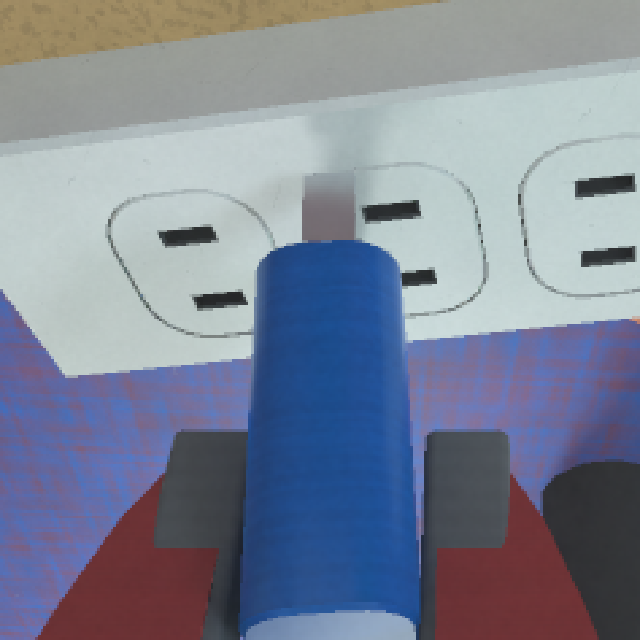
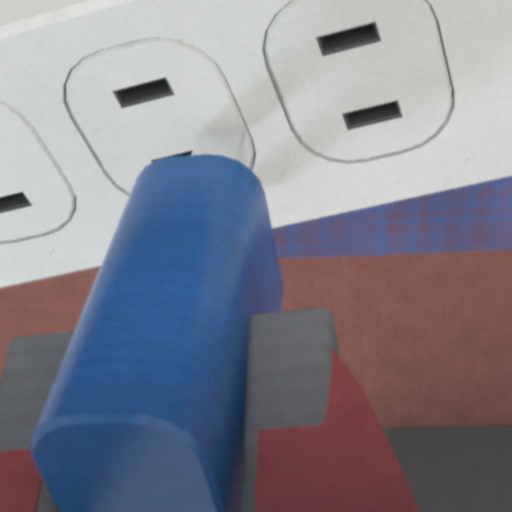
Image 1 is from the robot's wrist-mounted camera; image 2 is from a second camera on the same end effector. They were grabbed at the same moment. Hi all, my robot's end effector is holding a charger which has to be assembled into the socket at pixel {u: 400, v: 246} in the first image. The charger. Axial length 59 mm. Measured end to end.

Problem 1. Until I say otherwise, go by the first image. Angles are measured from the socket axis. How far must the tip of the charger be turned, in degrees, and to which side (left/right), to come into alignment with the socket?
5 degrees, right
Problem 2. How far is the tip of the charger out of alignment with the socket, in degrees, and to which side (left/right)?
5 degrees, left
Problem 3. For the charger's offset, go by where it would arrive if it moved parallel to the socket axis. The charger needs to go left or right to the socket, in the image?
Right
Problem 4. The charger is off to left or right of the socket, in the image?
Left
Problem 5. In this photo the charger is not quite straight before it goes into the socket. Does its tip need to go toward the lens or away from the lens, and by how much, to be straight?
Away from the lens, 7°
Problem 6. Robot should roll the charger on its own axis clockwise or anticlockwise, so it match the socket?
anticlockwise
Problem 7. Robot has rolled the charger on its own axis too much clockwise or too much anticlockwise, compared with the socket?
clockwise
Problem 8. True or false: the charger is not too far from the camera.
True
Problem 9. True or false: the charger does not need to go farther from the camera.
False
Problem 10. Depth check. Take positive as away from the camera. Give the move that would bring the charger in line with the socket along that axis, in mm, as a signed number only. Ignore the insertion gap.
+6.7
